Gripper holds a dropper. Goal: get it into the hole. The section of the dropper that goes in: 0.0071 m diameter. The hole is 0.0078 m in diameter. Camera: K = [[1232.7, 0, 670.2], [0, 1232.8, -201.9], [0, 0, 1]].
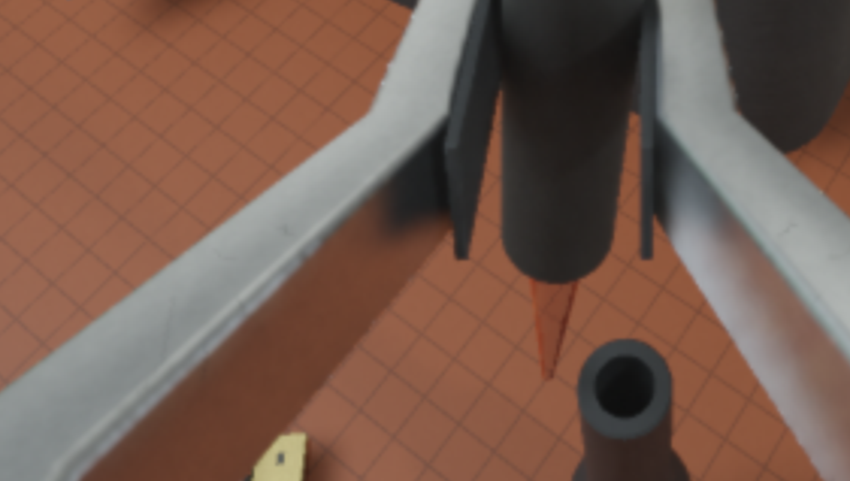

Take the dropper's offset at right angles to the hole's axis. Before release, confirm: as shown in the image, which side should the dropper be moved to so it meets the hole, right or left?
Right
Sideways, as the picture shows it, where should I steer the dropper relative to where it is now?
Further right
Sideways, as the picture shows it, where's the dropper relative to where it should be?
Too far left
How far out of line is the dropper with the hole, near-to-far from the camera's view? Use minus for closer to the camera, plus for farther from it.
+2.3 mm
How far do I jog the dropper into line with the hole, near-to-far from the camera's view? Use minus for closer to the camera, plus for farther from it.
-2.3 mm
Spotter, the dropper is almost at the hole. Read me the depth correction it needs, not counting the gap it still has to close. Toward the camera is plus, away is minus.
+2.3 mm
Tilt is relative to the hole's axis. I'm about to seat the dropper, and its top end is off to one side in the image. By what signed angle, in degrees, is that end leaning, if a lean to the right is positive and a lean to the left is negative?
5°
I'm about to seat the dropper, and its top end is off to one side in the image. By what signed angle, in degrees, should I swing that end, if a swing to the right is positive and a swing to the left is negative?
-5°
